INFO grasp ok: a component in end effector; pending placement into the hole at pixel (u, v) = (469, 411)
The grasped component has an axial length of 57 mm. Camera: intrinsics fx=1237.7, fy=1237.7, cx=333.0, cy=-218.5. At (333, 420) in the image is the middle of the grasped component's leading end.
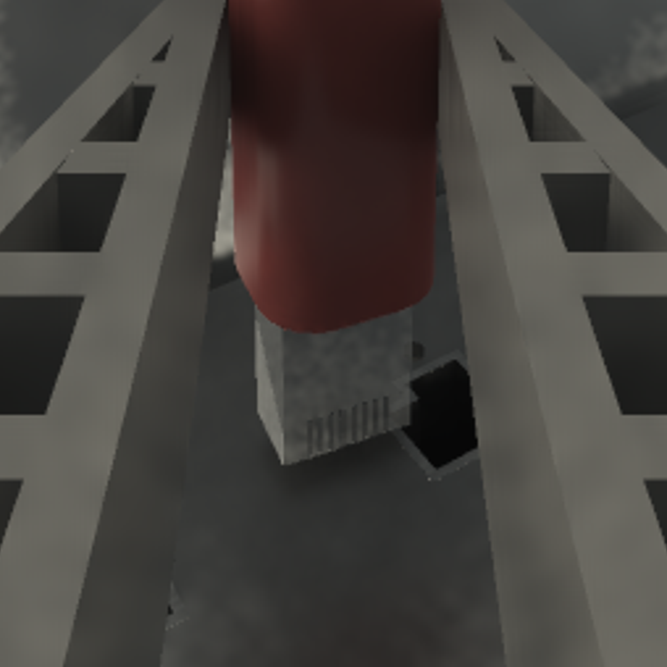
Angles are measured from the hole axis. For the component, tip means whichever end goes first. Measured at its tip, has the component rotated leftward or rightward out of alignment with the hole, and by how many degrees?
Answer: Leftward, 2°

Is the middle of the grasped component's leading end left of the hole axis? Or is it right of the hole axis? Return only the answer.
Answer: left

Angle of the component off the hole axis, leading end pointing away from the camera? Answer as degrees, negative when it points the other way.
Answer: -1

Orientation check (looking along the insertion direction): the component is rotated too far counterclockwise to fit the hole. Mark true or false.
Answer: False

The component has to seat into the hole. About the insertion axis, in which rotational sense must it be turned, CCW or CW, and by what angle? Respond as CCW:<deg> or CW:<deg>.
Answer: CCW:8

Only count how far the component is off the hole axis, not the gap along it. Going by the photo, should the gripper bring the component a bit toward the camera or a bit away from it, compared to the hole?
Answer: A bit away from the camera, 2.3 mm.

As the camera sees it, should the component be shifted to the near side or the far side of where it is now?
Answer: the far side

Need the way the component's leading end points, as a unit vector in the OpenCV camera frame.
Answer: [0.00, 0.96, 0.27]

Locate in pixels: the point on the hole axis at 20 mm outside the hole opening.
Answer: (466, 217)

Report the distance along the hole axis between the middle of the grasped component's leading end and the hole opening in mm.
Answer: 1.5 mm

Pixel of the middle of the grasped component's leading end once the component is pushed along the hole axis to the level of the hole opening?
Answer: (334, 434)

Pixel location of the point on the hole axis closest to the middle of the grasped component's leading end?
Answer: (468, 398)

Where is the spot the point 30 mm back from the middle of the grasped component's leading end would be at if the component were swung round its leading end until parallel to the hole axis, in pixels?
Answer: (317, 113)

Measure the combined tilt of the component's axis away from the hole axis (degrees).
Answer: 2°
